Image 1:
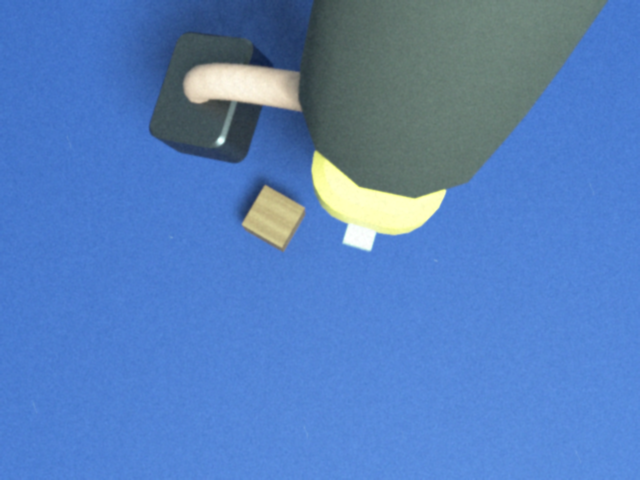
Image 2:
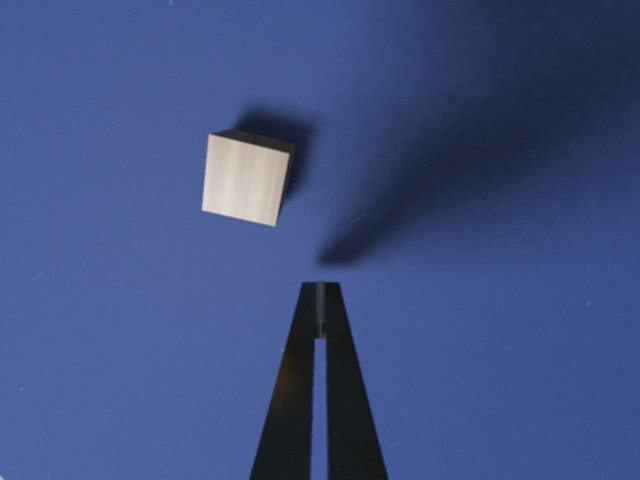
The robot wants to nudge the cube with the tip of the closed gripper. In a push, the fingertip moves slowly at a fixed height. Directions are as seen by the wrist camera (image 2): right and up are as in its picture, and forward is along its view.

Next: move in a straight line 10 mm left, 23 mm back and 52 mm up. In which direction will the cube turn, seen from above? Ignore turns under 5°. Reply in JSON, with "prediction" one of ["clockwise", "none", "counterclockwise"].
{"prediction": "counterclockwise"}

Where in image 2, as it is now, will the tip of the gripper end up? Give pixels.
(293, 152)

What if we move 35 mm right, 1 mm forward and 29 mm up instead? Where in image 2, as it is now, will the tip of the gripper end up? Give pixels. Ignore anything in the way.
(401, 220)
